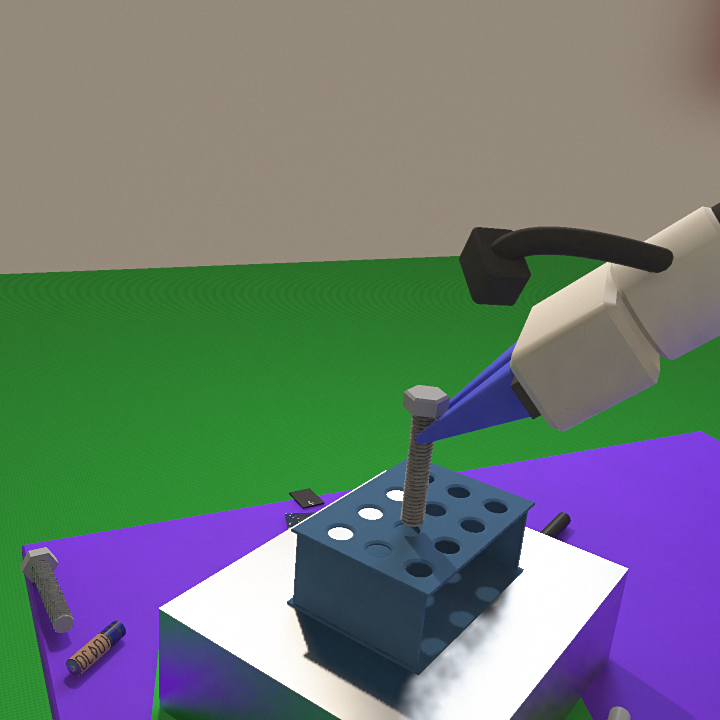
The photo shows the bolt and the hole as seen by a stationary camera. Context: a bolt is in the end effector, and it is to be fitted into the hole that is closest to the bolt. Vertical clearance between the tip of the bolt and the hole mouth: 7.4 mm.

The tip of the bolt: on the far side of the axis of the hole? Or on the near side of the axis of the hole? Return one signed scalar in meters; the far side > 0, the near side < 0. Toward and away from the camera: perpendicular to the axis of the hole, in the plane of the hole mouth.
-0.0027

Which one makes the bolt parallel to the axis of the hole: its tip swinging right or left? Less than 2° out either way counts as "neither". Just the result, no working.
neither

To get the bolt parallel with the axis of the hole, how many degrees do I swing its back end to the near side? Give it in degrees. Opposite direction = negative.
0

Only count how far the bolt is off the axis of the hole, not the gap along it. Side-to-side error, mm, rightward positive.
2.1 mm

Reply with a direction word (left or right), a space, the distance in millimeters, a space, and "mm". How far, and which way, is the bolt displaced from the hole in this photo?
right 2.1 mm
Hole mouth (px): (408, 528)
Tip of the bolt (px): (412, 520)
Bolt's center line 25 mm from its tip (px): (416, 487)
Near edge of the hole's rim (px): (407, 534)
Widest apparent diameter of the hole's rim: 25 px
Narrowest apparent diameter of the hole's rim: 13 px
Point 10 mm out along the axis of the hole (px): (409, 514)
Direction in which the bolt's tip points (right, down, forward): [-0.08, 0.93, 0.35]
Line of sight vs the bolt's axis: 59°
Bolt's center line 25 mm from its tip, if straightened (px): (416, 487)
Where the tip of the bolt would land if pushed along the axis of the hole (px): (411, 530)
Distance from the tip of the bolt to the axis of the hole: 0.0035 m
